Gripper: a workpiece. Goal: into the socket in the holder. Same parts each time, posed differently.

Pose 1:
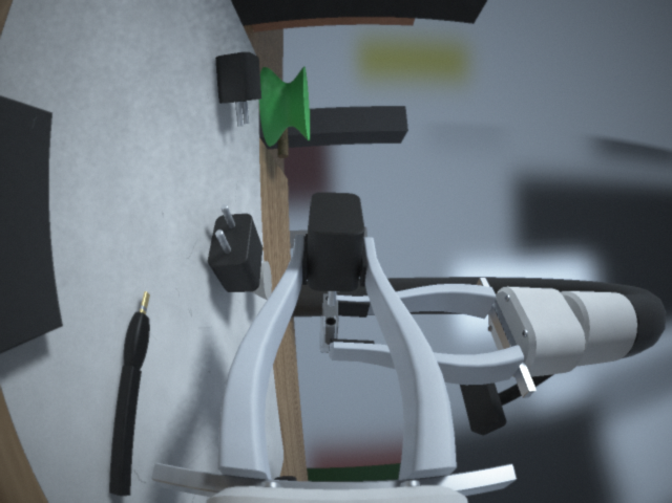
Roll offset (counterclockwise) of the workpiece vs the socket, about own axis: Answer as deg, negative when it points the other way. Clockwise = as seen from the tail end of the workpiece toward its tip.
0
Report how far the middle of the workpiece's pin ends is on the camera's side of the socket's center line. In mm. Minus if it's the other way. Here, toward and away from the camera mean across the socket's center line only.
0.0
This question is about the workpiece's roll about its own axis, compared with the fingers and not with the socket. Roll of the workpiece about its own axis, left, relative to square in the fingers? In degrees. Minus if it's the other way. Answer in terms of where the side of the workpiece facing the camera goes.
0
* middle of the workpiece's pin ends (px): [331, 292]
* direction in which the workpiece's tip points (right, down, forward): [-0.05, 0.81, 0.59]

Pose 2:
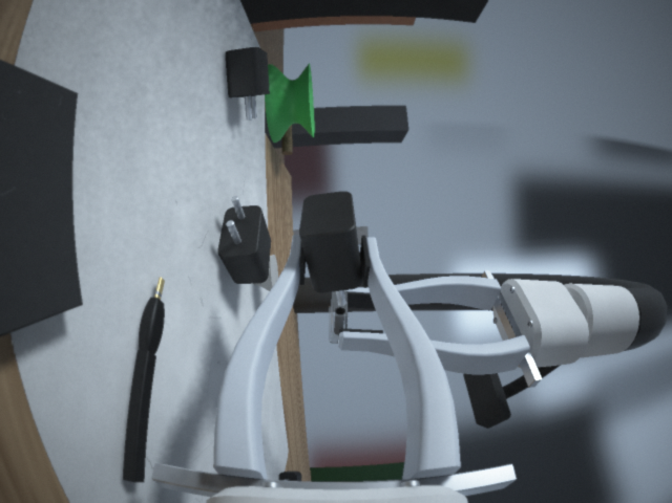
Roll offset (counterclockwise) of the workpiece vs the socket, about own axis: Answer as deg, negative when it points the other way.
0
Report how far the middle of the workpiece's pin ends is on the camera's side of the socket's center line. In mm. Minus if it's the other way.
5.6
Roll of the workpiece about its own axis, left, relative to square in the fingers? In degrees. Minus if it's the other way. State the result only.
0
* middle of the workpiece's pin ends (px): [341, 292]
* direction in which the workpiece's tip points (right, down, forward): [0.14, 0.80, 0.58]

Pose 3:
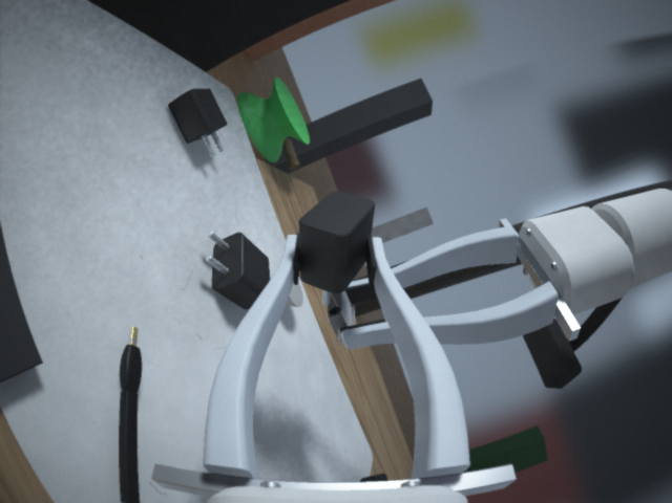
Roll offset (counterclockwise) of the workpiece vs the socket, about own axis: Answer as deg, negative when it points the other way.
-27
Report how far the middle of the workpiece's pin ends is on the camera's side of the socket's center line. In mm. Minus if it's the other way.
1.1
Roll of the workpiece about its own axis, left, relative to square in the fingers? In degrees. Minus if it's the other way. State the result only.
27
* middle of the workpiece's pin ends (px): [334, 292]
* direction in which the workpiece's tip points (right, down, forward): [-0.05, 0.81, 0.59]

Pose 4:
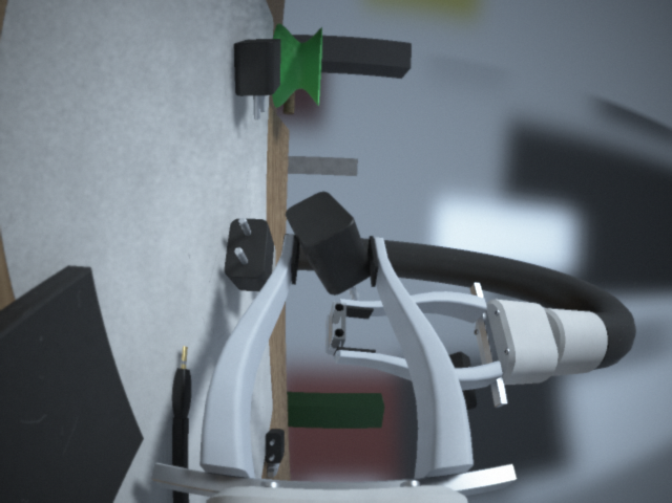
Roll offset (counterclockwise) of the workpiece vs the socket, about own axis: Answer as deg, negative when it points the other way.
25
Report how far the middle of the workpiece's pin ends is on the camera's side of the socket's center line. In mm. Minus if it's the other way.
-2.1
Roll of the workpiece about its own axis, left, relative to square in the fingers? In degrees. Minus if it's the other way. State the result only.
-24
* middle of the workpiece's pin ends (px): [348, 287]
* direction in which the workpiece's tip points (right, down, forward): [0.31, 0.72, 0.63]

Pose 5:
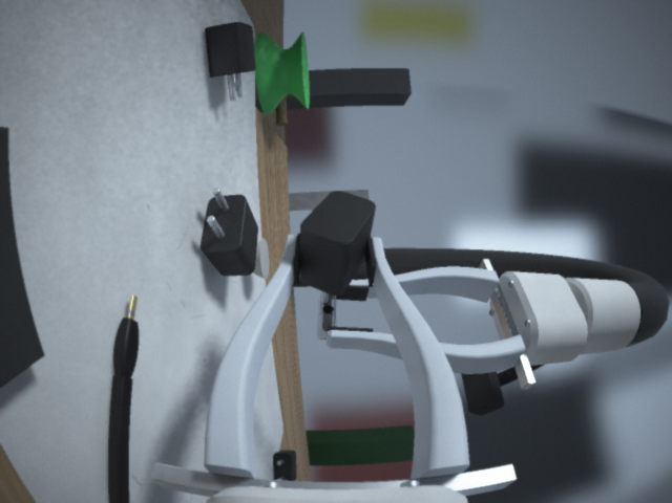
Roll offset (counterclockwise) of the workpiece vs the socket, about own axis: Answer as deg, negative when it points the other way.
-25
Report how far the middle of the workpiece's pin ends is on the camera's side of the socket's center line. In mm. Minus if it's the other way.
-2.8
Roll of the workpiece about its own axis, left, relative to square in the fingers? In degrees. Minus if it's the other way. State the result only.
25
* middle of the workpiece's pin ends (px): [331, 289]
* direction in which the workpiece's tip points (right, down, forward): [-0.09, 0.74, 0.66]

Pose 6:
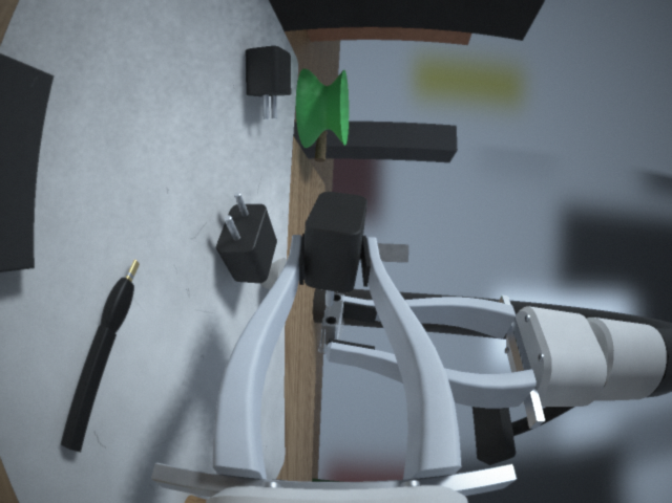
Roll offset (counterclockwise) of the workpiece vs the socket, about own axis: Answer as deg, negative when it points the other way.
-1
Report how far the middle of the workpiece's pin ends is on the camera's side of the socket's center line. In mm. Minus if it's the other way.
-4.9
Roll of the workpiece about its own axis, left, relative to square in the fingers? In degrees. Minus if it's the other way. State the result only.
11
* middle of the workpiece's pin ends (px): [332, 292]
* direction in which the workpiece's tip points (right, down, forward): [-0.06, 0.82, 0.58]

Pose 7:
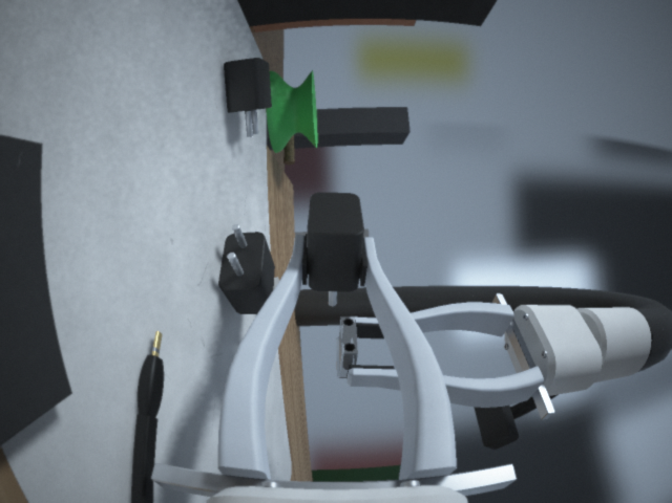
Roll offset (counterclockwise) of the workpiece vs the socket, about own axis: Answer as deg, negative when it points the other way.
0
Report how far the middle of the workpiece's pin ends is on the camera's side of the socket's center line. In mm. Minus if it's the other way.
-15.4
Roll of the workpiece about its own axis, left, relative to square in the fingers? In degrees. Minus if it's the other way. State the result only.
0
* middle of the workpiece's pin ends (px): [332, 292]
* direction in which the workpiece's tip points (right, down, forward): [-0.04, 0.80, 0.60]

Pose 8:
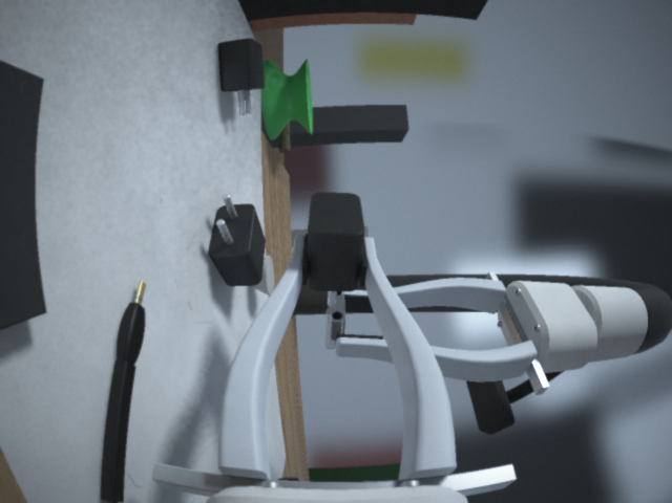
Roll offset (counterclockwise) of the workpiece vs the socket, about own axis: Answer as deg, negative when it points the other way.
0
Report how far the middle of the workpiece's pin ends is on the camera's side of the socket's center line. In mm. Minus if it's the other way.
-4.4
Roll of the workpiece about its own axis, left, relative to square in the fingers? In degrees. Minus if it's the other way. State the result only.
0
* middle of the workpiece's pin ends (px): [331, 292]
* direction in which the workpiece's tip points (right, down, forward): [-0.05, 0.80, 0.60]
